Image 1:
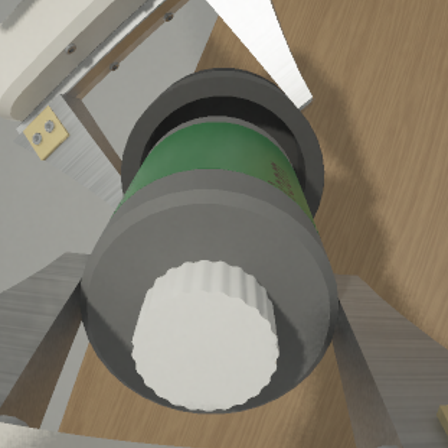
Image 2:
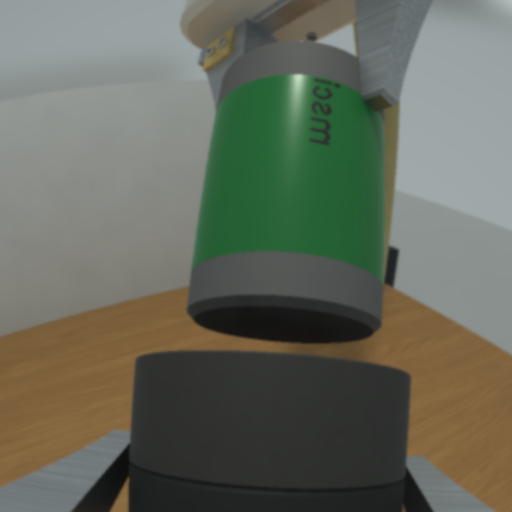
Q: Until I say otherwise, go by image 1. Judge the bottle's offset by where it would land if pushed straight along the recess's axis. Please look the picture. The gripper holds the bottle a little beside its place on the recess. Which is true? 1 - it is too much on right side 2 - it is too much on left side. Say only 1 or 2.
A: 2
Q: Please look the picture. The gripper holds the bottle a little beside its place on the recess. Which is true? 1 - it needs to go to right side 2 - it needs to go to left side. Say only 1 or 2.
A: 1
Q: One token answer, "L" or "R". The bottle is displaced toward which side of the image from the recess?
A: L
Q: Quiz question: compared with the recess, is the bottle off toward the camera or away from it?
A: Away from it
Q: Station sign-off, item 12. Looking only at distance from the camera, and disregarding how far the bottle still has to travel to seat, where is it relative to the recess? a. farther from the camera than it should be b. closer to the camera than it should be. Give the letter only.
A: a
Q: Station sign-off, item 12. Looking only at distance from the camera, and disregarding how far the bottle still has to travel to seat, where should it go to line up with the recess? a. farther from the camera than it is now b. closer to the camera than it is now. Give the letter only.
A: b
